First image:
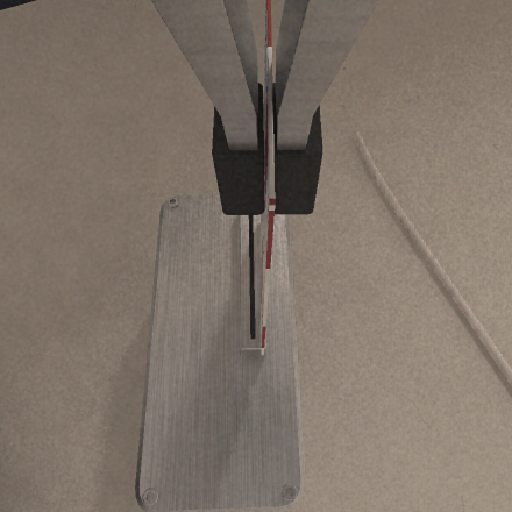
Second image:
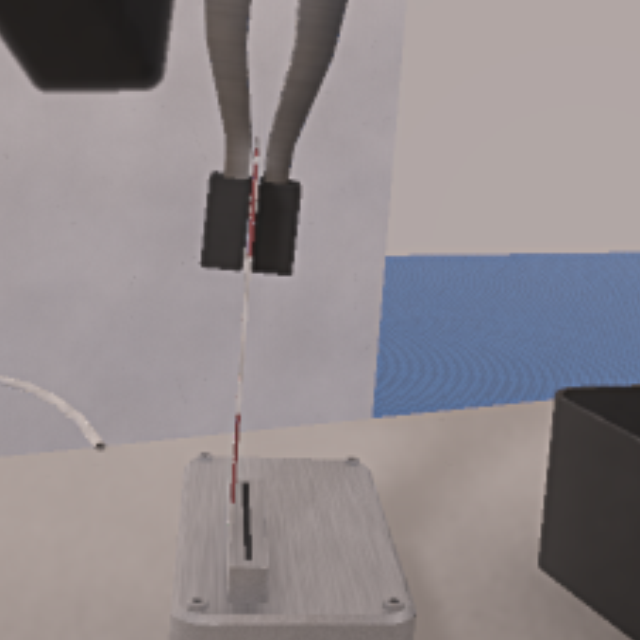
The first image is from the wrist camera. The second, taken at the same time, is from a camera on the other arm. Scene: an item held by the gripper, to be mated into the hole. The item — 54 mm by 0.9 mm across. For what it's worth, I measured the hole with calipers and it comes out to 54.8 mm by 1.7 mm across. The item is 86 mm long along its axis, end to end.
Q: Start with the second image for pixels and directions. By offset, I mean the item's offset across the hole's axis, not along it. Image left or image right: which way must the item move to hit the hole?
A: Image right
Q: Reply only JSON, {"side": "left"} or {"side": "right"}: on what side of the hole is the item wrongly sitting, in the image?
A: {"side": "left"}
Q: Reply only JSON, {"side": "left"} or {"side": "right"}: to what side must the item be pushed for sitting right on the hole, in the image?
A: {"side": "right"}
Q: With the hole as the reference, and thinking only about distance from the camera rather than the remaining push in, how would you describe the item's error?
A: Further from the camera than the target
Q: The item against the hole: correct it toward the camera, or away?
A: toward the camera
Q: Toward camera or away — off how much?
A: 6.4 mm away from the camera.
